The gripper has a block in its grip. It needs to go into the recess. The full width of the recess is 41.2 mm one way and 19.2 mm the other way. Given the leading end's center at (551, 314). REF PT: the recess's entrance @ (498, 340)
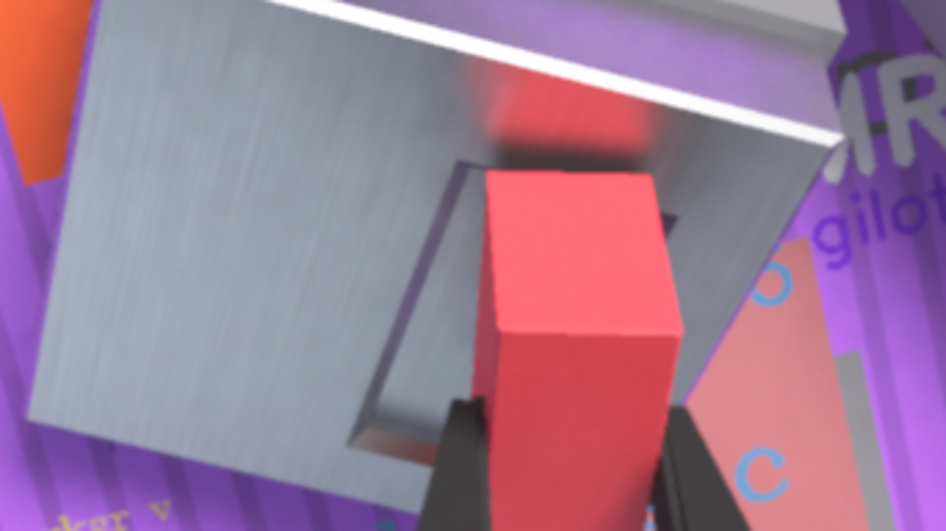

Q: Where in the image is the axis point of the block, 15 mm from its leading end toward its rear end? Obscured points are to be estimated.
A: (563, 420)
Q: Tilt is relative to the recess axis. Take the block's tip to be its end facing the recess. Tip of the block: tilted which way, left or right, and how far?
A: 3° to the left
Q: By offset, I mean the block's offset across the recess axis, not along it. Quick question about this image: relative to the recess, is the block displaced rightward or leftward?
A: It's displaced rightward.
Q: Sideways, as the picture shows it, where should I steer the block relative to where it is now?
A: Further left
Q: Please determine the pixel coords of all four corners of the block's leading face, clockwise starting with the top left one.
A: (487, 170), (649, 173), (607, 440), (467, 436)
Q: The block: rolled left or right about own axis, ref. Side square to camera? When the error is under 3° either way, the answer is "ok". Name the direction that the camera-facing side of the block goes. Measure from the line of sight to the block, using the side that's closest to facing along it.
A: Right
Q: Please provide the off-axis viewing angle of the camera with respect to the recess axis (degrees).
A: 45
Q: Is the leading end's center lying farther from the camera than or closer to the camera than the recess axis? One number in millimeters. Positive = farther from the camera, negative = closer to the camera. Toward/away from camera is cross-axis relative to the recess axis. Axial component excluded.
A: -6.7
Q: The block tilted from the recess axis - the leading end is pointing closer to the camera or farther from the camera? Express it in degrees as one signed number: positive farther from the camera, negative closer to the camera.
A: 1
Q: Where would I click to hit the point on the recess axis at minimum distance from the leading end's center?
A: (498, 359)
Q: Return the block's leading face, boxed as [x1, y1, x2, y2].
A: [467, 170, 649, 440]
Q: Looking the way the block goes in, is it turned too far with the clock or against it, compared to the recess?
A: Against it
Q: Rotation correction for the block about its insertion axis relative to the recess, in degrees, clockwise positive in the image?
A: +14
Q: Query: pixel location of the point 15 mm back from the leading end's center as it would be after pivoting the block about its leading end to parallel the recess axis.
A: (554, 422)
